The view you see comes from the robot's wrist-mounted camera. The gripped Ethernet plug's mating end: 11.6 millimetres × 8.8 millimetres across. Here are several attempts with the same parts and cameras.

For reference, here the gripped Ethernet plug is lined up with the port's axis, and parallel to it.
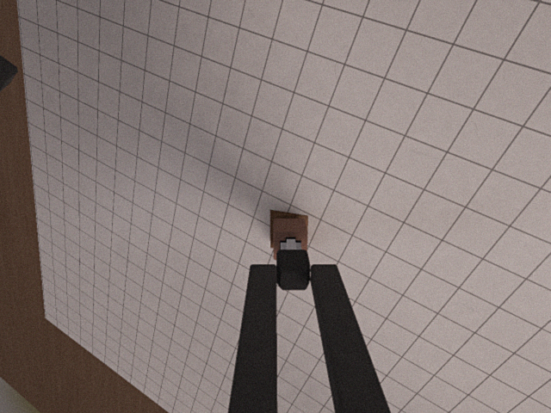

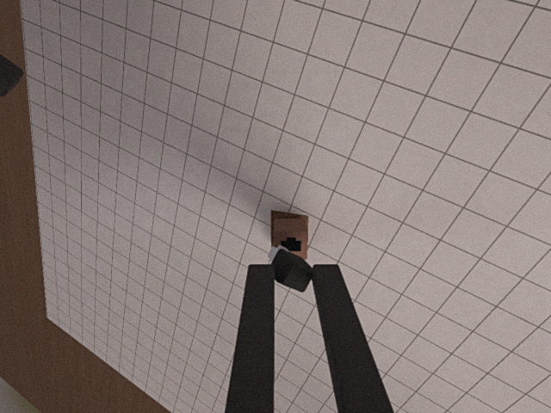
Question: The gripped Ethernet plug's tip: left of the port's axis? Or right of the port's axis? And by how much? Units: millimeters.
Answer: 8.1 mm left

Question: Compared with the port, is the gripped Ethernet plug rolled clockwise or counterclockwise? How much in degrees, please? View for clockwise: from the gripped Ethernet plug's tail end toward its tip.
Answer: 30° clockwise
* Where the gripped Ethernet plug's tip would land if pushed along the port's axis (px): (277, 250)
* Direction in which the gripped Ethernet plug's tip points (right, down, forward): [-0.28, -0.20, 0.94]

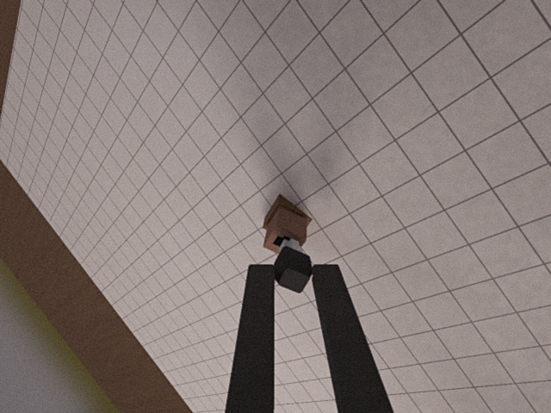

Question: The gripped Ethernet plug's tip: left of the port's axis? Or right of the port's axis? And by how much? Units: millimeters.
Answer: 4.0 mm right

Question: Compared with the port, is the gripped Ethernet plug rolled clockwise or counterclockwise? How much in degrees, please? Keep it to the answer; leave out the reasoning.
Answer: 1° counterclockwise
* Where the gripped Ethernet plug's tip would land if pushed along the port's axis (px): (290, 245)
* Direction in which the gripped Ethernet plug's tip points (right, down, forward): [0.00, -0.35, 0.94]
